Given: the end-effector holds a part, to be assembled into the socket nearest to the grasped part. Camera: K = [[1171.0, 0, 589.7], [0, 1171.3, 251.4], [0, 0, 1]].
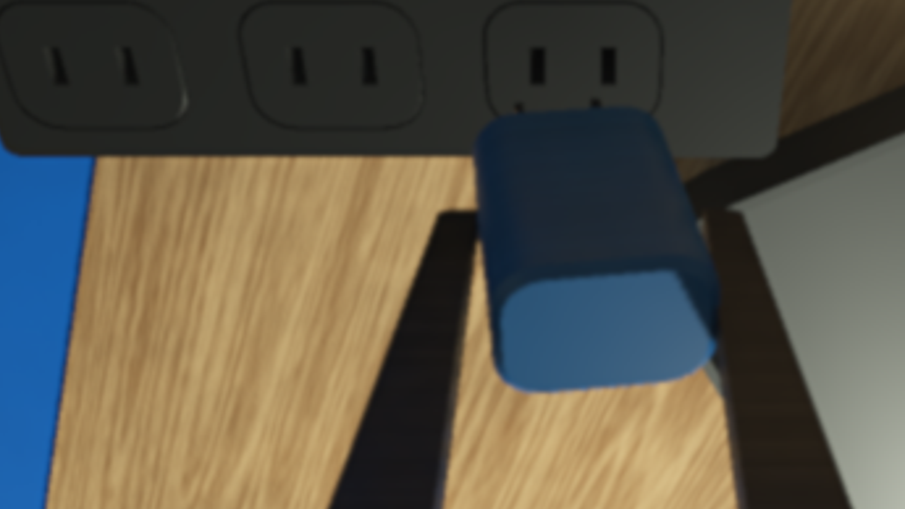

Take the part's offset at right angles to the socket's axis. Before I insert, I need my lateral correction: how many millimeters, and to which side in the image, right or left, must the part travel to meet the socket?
2.5 mm, right
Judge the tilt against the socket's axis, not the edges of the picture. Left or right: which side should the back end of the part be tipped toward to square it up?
Left
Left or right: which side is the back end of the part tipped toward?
Right
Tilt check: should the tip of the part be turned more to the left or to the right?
right
